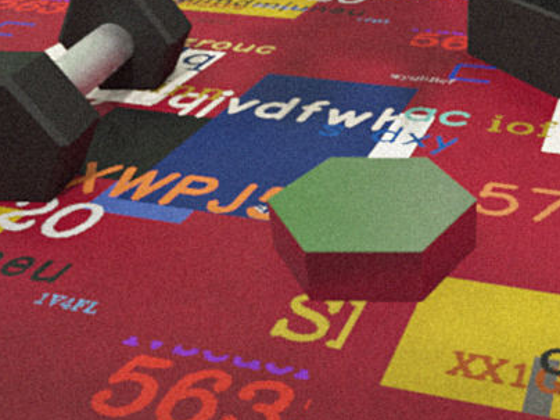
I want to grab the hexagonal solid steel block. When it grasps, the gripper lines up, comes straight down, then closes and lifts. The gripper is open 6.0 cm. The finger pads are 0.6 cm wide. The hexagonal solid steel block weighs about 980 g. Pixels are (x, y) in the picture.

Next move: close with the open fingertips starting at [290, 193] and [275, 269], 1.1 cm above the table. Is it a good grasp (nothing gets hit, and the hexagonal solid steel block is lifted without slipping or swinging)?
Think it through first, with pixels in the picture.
Way in: clear.
The fingers overlap it by 1.3 cm from their tips.
They meet a corner or a slope.
That's too steep for friction to hold.
Answer: No.
